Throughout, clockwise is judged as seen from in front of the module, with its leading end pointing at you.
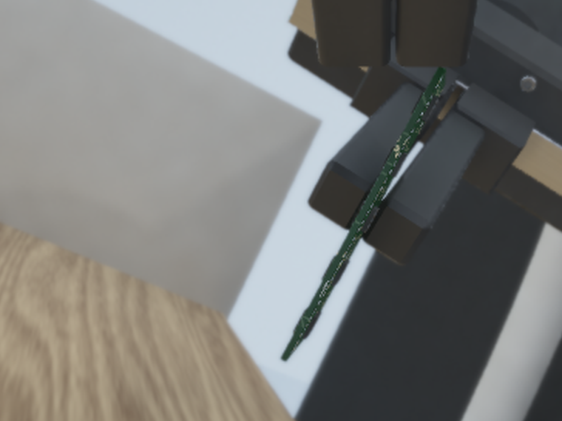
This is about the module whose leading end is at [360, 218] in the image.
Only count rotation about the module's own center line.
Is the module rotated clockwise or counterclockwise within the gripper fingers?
Counterclockwise
